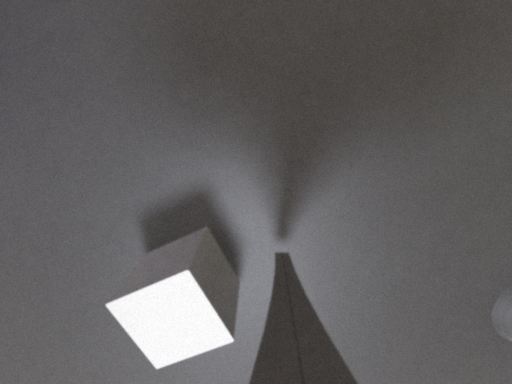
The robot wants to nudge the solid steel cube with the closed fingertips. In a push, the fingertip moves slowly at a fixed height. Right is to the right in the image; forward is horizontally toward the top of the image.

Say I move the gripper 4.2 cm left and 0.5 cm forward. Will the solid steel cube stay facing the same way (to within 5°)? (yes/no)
no

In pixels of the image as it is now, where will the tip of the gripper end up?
(189, 257)

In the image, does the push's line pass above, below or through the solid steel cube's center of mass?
Above it

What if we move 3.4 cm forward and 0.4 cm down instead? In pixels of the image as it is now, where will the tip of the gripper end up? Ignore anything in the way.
(282, 192)

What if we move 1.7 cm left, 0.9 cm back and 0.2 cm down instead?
(244, 280)

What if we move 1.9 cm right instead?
(322, 266)
